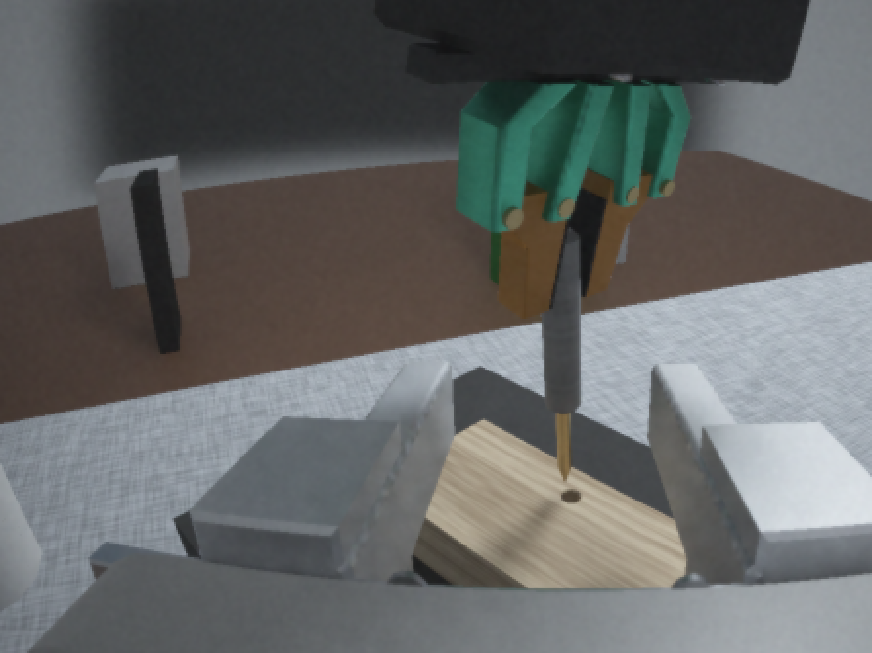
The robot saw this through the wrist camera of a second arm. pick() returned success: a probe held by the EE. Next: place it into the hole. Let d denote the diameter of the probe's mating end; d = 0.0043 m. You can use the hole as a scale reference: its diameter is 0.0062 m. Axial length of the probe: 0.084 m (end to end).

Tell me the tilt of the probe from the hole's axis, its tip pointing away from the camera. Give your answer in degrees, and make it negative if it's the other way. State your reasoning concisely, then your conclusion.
If it were straight, the probe would be seen about 50° from end-on
It's seen about 46° from end-on
Its top leans 50 - 46 = 4° closer to the camera, so its tip points farther from the camera
So: 4
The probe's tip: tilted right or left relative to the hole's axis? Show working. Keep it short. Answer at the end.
Tip at (564, 481)
50 mm back along its center line: (561, 347)
If it were straight, that would be at (577, 340)
The difference has a component of 15.0 px left
At about 3.66 px/mm, that's 15.0 / 3.66 = 4.1 mm
Its top leans asin(4.1 / 50) = 5° that way, so its tip points right
So: Right
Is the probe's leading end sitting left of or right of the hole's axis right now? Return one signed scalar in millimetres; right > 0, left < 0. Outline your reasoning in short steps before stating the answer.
Tip at (564, 481), hole at (570, 496)
Gap along the axis ≈ 4.1 mm
Pushed straight in, it lands at (564, 491)
Its miss has a component of 7.1 px left
Scale that way ≈ 3.14 px/mm
Offset = 7.1 / 3.14 = 2.3 mm
So: -2.3
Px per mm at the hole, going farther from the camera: 2.0
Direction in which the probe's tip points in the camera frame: [0.04, 0.86, 0.50]
